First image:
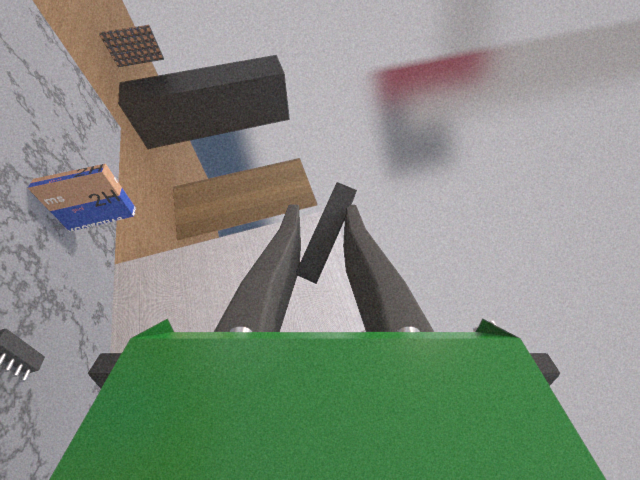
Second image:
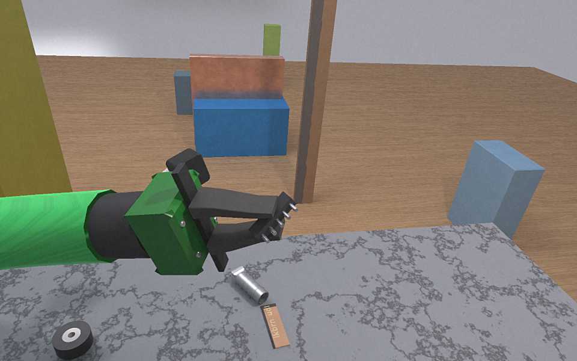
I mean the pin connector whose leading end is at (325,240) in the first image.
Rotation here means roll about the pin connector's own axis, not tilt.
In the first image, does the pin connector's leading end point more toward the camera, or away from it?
away
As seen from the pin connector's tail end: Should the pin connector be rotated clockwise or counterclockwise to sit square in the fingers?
counterclockwise
